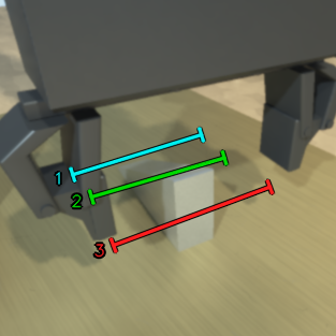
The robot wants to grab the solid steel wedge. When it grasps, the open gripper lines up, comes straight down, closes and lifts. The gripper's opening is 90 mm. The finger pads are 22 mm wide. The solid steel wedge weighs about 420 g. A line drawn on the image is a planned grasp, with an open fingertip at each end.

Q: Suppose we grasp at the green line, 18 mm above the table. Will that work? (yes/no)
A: yes
